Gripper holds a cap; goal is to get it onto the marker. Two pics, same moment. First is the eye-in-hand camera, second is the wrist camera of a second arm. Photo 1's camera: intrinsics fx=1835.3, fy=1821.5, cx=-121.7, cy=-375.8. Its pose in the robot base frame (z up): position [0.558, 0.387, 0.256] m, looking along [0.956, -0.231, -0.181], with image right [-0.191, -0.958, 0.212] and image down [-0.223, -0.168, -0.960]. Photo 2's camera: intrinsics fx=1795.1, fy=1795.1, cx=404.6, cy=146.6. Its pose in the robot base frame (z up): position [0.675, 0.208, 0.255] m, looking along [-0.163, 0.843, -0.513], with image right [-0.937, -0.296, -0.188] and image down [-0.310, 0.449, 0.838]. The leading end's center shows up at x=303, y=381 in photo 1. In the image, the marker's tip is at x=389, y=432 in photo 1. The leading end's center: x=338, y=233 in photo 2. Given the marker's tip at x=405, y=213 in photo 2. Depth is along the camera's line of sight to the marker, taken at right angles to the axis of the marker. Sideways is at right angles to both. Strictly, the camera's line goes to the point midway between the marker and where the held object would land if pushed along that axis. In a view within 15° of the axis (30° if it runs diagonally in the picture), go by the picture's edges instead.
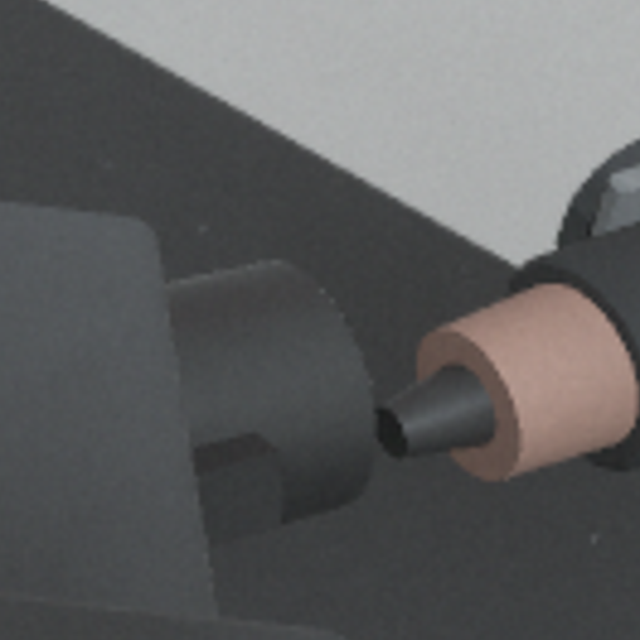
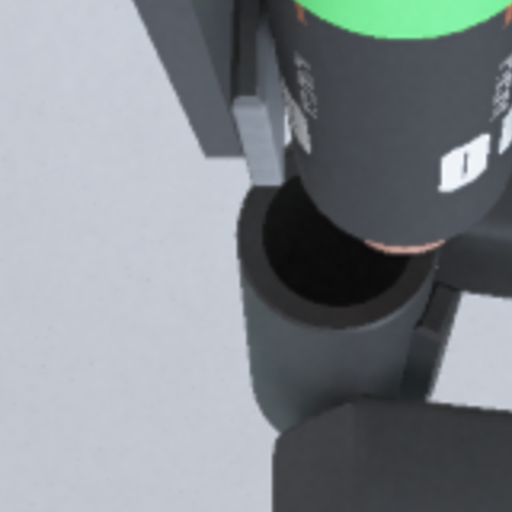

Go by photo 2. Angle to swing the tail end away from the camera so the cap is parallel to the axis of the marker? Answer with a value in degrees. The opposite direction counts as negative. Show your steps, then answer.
Leading end at x=338, y=233
30 mm back along its center line: x=332, y=339
If it were straight, that would be at x=350, y=323
The difference has a component of 14.3 px toward the camera
At about 10.87 px/mm, that's 14.3 / 10.87 = 1.3 mm
Its tail end leans asin(1.3 / 30) = 2° that way, so its leading end points away from the camera
Answer: 2
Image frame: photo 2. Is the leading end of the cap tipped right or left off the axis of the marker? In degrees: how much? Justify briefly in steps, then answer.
Leading end at x=338, y=233
30 mm back along its center line: x=332, y=339
If it were straight, that would be at x=350, y=323
The difference has a component of 18.9 px left
At about 11.1 px/mm, that's 18.9 / 11.1 = 1.7 mm
Its tail end leans asin(1.7 / 30) = 3° that way, so its leading end points right
Answer: right, 3 degrees
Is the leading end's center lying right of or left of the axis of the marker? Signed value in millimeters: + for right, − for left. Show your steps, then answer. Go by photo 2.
Leading end at x=338, y=233, marker at x=405, y=213
Gap along the axis ≈ 3.3 mm
Pushed straight on, it lands at x=337, y=221
Its miss has a component of 68.3 px left
Scale that way ≈ 13.74 px/mm
Offset = 68.3 / 13.74 = 5.0 mm
Answer: -5.0
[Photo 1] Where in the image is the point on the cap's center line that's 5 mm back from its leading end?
x=239, y=397
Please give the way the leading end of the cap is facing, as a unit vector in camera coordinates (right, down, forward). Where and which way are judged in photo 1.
[0.92, -0.04, 0.40]
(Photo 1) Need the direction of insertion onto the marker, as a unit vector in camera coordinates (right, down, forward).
[0.90, -0.11, 0.42]
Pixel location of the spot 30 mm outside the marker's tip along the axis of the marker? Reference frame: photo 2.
x=405, y=308
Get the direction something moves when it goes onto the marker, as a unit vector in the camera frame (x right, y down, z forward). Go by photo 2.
[0.00, -0.32, -0.95]
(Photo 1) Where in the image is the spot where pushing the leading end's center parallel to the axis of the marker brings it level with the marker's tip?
x=343, y=367
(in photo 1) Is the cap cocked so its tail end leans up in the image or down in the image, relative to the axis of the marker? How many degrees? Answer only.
up, 4 degrees
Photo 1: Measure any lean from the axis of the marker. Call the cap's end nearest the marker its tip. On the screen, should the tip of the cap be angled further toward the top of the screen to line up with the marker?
Yes
